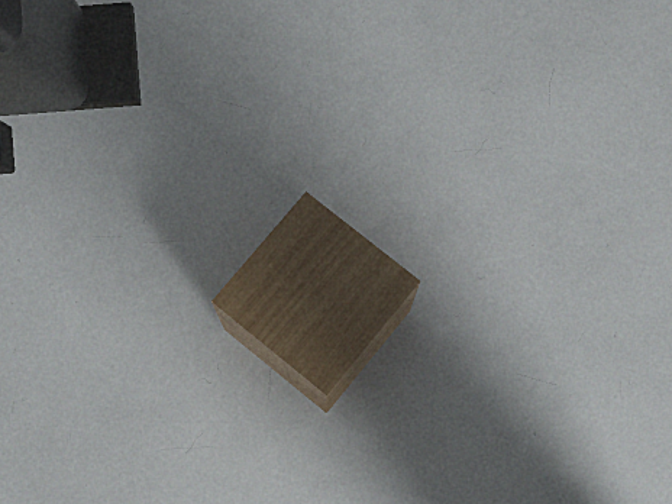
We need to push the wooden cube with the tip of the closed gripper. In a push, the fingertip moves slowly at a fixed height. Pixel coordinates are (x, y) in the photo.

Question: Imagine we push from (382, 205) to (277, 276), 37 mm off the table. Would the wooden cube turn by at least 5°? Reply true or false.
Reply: true

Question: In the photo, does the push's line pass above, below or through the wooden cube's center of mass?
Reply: Above it

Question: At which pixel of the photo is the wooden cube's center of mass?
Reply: (316, 306)
